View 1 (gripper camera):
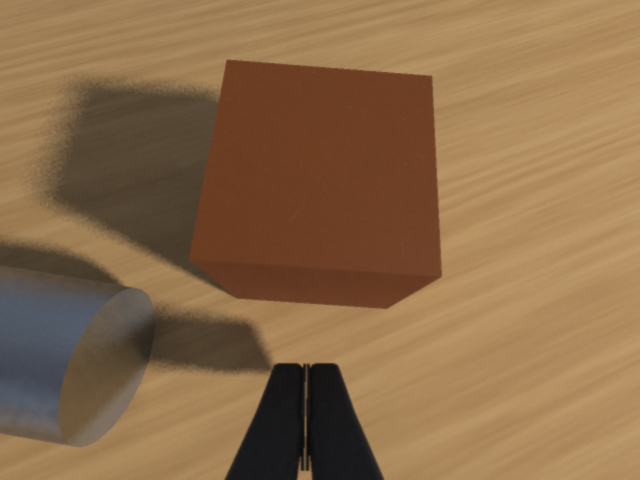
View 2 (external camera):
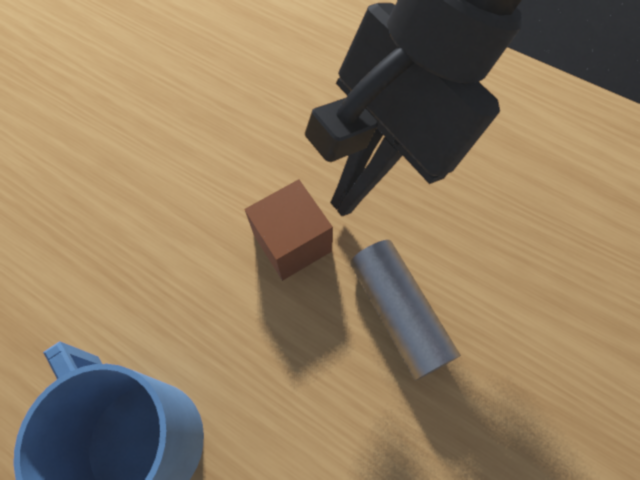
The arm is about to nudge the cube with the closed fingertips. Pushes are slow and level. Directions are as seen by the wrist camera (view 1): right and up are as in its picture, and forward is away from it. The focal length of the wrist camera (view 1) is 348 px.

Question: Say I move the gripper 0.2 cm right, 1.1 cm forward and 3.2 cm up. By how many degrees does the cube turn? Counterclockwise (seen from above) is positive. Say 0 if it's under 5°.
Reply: 0

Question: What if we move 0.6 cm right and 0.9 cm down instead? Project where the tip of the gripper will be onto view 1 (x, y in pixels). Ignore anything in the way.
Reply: (329, 419)

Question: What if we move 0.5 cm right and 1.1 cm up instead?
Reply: (325, 347)
